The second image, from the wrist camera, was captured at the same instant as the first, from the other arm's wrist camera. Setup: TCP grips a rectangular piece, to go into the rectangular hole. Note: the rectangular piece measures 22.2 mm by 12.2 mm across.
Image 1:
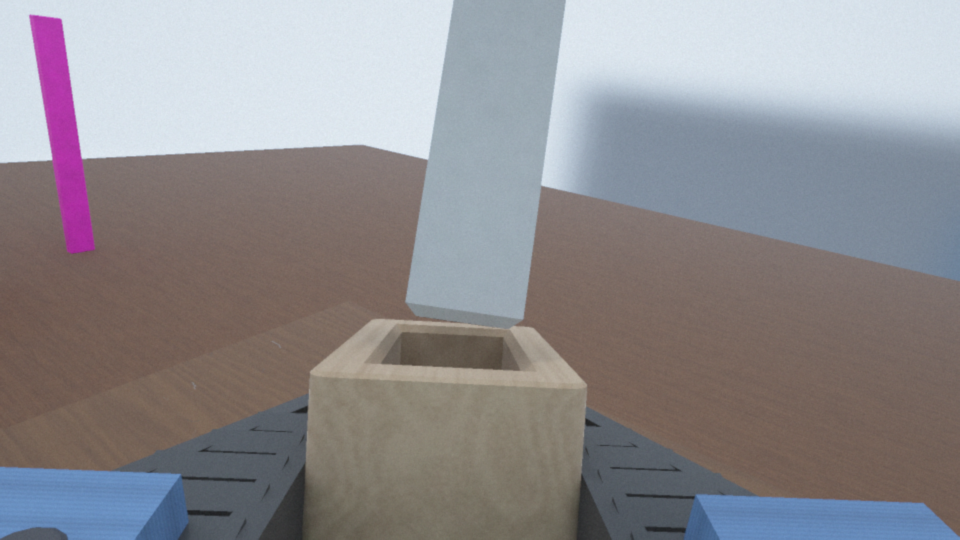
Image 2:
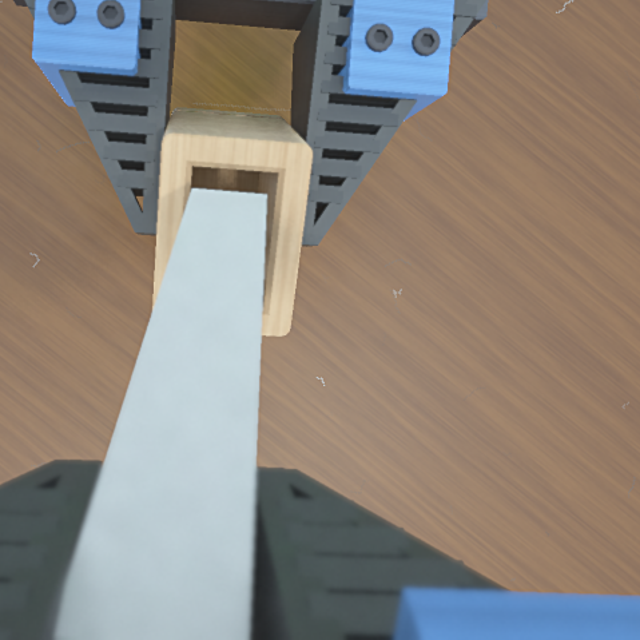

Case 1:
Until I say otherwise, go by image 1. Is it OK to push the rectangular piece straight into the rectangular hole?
No. Swing the rectangular piece's rear end 5° to the left and 8° nearer to the camera, pivoting on its leading end. Move the rectangular piece 1.0 mm nearer to the camera. Then push it straight in.
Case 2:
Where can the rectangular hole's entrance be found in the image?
[452, 342]
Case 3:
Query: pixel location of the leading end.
[459, 322]
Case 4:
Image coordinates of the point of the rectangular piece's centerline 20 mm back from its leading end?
[482, 166]
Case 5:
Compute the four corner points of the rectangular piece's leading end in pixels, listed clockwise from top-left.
[415, 315], [508, 329], [490, 327], [422, 317]
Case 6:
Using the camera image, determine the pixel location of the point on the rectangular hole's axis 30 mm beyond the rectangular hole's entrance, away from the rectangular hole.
[466, 93]
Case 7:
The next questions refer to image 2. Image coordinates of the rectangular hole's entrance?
[229, 240]
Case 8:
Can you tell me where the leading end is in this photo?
[225, 250]
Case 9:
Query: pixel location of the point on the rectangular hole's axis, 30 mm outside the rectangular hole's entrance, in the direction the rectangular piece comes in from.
[238, 304]
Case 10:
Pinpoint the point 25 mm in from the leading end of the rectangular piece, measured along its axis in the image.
[213, 325]
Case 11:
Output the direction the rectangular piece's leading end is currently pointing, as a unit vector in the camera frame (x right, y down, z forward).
[0.08, -0.46, 0.89]
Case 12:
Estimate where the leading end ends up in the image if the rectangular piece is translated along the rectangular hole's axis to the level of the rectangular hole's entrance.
[225, 245]
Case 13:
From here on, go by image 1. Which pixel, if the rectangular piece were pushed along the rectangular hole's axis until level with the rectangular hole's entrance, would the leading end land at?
[457, 341]
